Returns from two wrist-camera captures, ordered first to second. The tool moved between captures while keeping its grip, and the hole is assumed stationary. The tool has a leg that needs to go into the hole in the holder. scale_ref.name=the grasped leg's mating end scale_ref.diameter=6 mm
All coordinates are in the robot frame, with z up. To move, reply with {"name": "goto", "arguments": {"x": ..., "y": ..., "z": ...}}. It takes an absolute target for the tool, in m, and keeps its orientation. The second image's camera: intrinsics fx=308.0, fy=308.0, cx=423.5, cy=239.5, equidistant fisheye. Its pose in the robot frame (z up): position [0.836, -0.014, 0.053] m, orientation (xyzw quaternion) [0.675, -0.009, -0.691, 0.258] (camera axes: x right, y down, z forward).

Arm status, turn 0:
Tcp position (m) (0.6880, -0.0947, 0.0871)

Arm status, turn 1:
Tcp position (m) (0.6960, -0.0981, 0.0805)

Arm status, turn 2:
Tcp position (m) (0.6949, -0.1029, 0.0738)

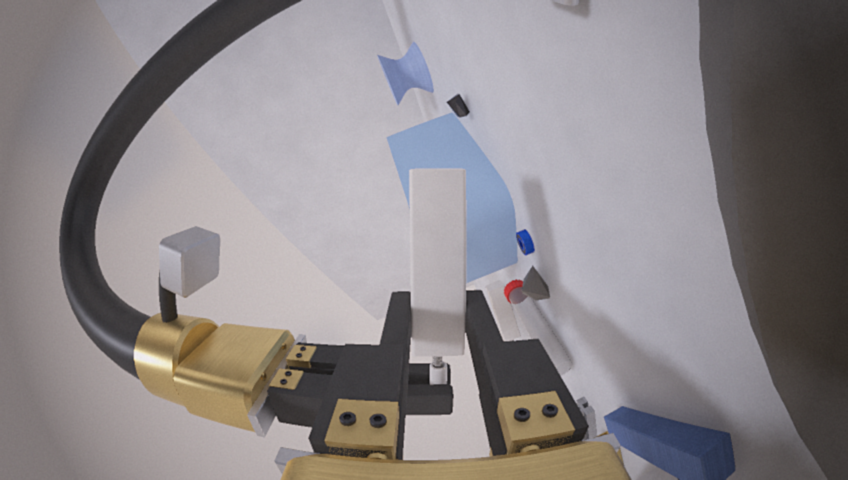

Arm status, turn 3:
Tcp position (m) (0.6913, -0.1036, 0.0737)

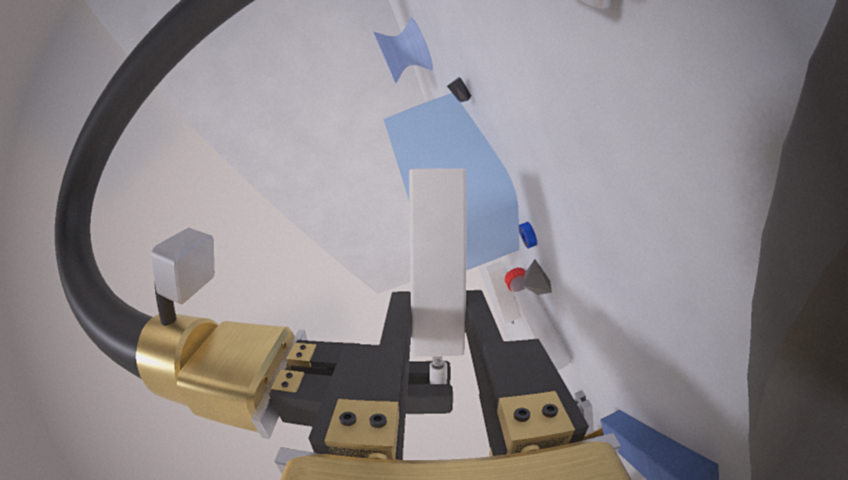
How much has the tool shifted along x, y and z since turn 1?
(-0.0047, -0.0055, -0.0068)
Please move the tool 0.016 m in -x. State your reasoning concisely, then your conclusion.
Now at (0.6913, -0.1036, 0.0737)
Move by (-0.0160, 0.0000, 0.0000)
x: 0.6913 - 0.0160 = 0.6753
y: -0.1036 + 0.0000 = -0.1036
z: 0.0737 + 0.0000 = 0.0737
=> {"name": "goto", "arguments": {"x": 0.6753, "y": -0.1036, "z": 0.0737}}
